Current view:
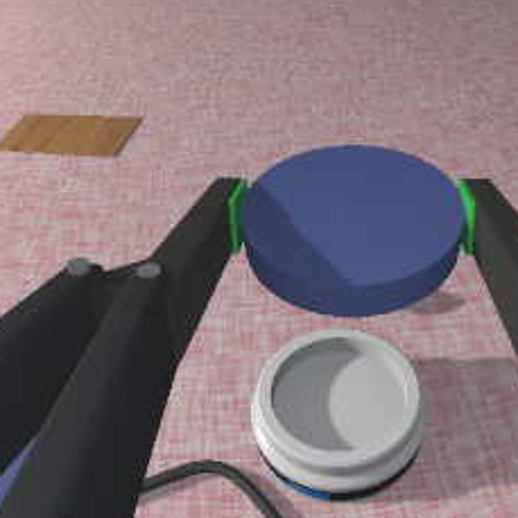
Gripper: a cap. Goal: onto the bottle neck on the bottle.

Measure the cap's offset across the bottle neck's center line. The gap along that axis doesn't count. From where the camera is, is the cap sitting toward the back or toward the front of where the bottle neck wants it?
back

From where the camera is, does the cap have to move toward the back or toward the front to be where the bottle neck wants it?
front

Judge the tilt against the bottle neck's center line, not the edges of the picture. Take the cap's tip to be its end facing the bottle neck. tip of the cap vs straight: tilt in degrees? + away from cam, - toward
-2.4°

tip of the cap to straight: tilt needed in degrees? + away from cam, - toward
+2.4°

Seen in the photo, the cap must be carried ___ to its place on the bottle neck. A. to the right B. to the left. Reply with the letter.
B

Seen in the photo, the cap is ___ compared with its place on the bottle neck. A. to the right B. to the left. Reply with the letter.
A

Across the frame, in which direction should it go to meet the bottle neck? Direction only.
left
